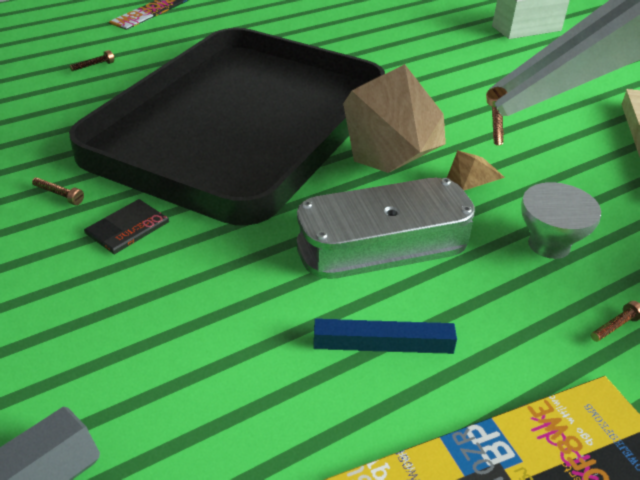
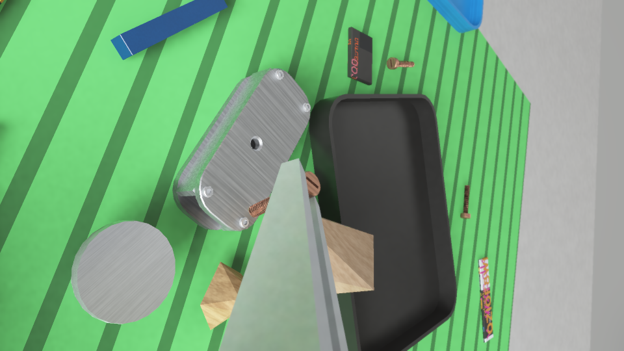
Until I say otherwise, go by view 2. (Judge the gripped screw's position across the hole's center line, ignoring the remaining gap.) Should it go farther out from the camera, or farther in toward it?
Farther out from the camera, 31.2 mm.

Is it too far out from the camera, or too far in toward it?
Too far in toward the camera, 31.2 mm.

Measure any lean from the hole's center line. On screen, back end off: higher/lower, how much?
Higher, 18°

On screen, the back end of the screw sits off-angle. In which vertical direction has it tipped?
Up

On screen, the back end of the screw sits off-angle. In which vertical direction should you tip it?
Down

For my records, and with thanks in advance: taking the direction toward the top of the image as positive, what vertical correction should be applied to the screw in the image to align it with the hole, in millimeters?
+24.1 mm

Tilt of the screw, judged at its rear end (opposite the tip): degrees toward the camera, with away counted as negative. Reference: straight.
-7°

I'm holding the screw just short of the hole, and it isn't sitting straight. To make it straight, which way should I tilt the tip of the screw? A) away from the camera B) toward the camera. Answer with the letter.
A

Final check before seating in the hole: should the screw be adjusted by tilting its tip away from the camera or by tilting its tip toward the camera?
It should be adjusted by tilting its tip 7° away from the camera.
